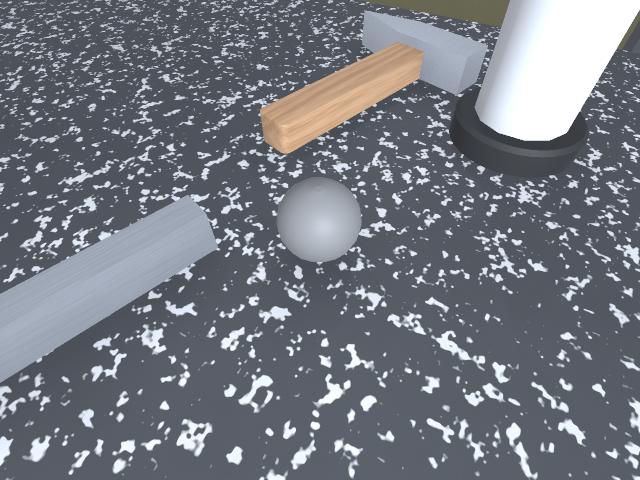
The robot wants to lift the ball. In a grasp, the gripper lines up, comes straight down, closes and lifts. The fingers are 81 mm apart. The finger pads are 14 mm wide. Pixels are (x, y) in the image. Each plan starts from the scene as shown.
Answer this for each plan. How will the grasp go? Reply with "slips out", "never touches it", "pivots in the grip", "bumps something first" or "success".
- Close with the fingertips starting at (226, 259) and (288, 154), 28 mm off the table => never touches it
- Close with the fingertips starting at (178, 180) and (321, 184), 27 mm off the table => bumps something first
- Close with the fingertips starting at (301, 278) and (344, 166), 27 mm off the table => success
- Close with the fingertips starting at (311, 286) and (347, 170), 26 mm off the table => success
